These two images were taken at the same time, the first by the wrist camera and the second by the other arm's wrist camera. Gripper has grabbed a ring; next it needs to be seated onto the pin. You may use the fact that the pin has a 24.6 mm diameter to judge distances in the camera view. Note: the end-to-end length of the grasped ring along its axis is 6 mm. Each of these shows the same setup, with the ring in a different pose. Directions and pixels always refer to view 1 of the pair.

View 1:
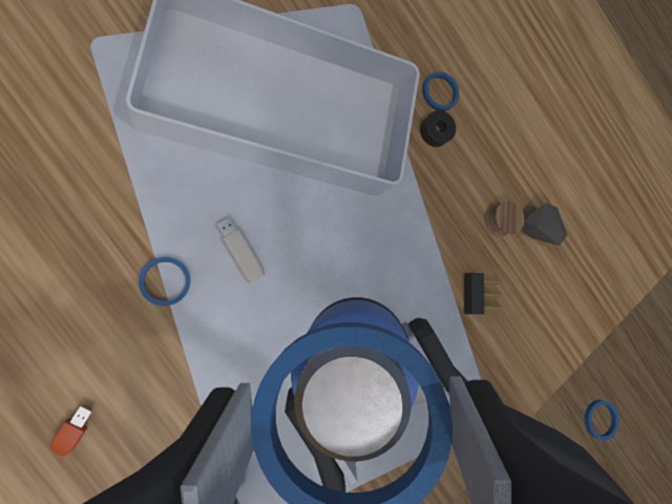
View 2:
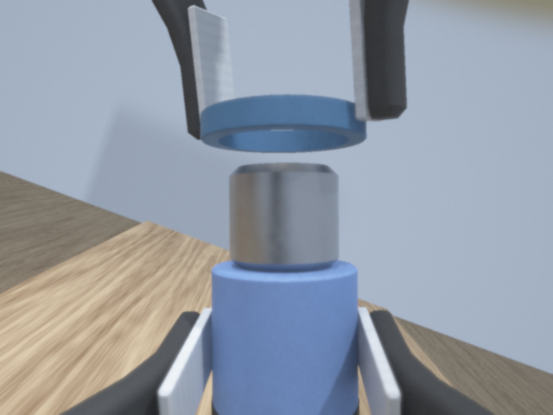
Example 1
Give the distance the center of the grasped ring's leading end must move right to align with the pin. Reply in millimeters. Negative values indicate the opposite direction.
0.0
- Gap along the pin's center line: 5.7 mm

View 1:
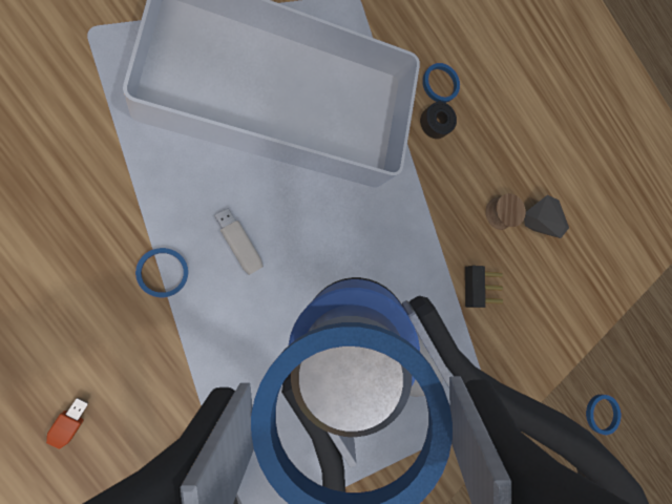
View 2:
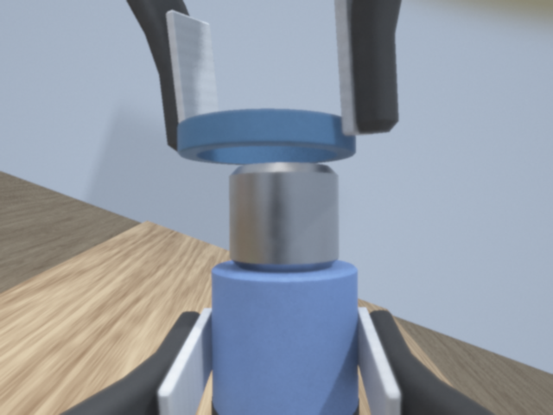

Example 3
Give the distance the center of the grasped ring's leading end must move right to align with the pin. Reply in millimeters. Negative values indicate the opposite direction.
-0.8
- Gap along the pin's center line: 1.8 mm

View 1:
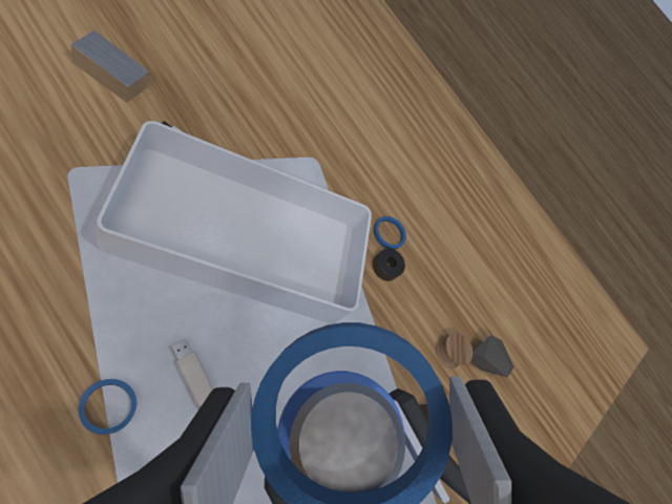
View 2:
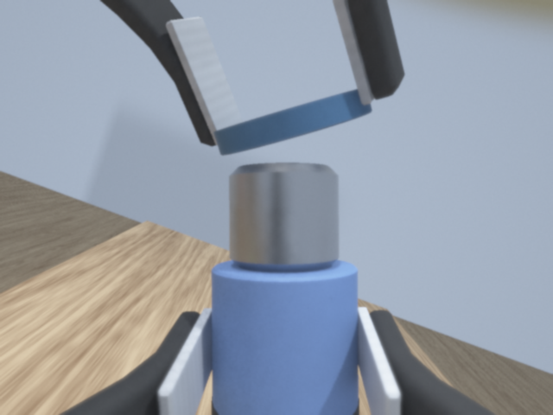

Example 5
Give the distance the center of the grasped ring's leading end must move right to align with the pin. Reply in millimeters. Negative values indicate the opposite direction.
0.1
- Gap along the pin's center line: 8.6 mm

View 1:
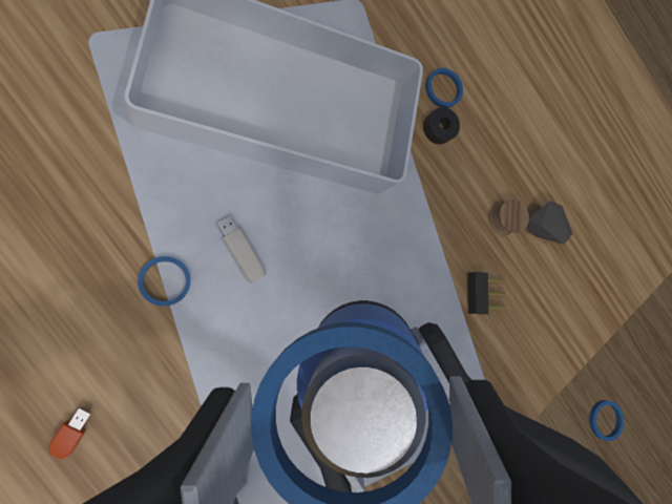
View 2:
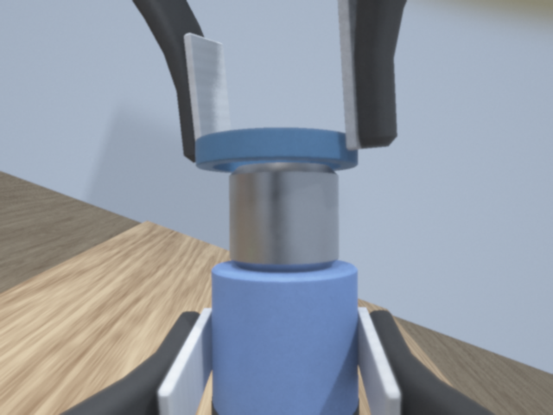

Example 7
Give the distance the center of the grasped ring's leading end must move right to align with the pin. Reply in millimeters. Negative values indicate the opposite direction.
2.3
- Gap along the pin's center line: 0.2 mm

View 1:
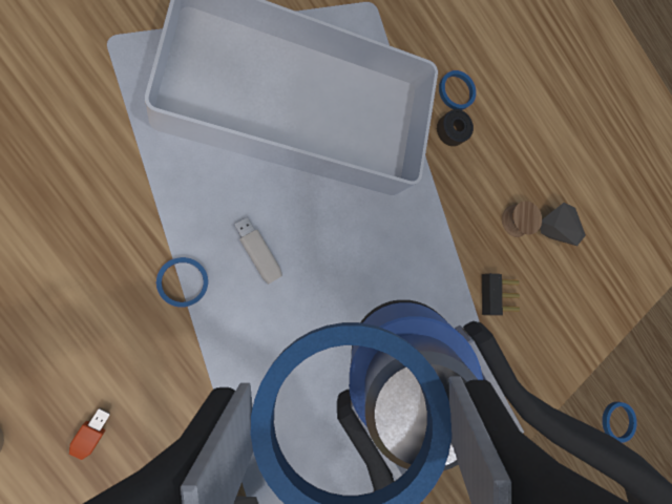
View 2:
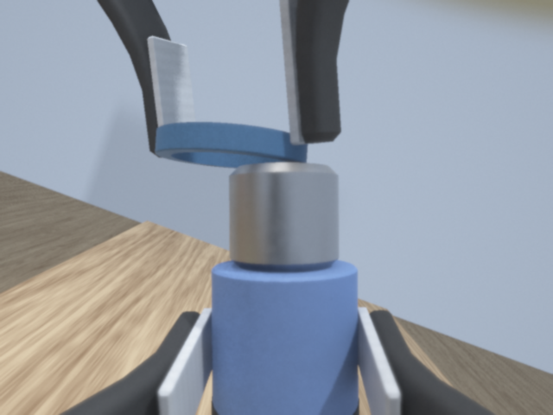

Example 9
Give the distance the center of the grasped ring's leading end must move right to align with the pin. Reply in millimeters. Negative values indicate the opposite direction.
14.9
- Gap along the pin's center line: 2.5 mm
